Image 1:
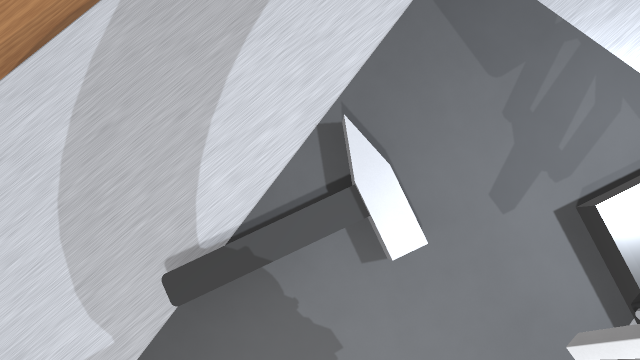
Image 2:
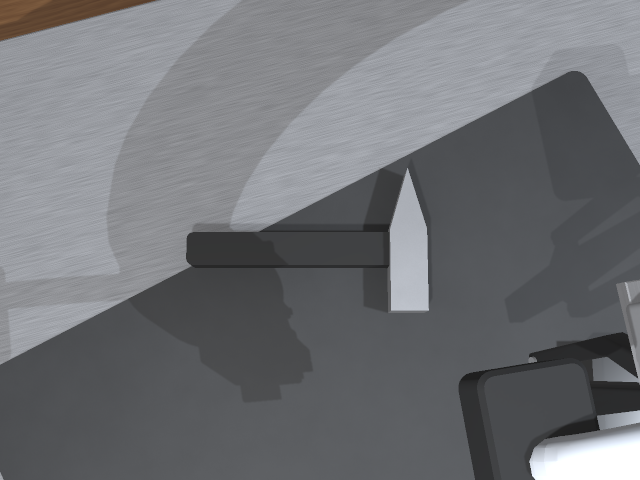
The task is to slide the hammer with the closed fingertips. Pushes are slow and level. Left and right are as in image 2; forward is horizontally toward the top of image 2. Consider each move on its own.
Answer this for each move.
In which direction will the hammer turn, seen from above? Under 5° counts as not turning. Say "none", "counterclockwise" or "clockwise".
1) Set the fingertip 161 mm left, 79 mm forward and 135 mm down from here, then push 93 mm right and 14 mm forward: clockwise
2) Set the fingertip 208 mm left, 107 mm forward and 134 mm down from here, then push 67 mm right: none
